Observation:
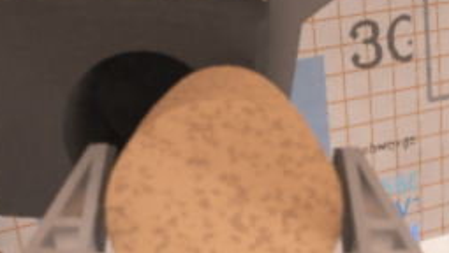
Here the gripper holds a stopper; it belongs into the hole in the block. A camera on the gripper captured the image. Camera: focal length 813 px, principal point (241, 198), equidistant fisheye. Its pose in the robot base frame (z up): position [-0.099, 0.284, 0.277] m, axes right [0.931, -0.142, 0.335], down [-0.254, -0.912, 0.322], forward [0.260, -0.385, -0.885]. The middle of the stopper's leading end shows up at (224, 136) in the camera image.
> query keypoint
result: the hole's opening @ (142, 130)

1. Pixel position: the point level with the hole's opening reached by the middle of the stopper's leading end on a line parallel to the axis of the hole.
(224, 132)

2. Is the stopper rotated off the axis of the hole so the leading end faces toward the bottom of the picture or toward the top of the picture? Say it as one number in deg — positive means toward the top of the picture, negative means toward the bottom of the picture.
0.0

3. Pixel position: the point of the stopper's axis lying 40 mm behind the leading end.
(224, 205)

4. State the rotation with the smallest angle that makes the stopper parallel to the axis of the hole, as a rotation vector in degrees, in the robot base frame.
[0, 0, 0]

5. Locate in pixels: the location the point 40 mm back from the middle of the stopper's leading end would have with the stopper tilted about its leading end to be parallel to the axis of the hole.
(224, 205)

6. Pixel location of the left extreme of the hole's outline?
(62, 131)

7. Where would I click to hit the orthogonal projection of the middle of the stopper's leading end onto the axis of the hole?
(140, 134)

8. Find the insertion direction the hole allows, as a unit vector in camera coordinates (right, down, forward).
[-0.02, -0.32, 0.95]

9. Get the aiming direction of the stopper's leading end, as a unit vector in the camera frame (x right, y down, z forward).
[-0.02, -0.32, 0.95]

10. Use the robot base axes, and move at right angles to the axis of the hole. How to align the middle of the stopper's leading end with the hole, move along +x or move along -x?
-x

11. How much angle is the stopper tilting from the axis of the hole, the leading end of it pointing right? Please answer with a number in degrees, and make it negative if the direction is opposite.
0.0

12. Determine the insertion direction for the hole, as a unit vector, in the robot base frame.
[0.31, -0.07, -0.95]

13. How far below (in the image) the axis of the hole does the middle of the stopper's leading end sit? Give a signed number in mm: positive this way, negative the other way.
0.5

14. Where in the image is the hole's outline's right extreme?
(223, 129)

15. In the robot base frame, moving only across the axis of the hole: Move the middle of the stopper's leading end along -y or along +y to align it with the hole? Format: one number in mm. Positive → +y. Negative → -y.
2.8

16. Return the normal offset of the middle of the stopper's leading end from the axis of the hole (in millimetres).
16.2 mm
